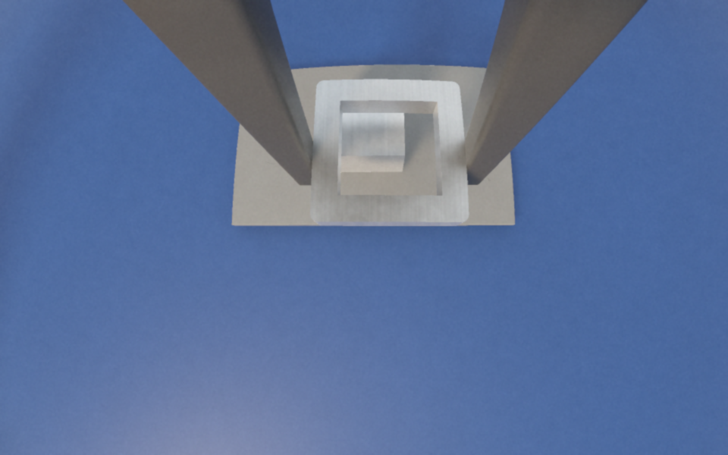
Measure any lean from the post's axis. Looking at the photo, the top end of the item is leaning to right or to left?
right

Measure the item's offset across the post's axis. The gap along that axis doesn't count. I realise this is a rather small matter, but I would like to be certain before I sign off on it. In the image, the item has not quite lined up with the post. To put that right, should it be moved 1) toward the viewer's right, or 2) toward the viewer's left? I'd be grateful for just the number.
2

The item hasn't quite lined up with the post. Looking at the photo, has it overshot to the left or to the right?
It has overshot to the right.

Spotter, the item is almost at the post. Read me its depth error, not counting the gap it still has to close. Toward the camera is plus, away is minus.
+16 mm
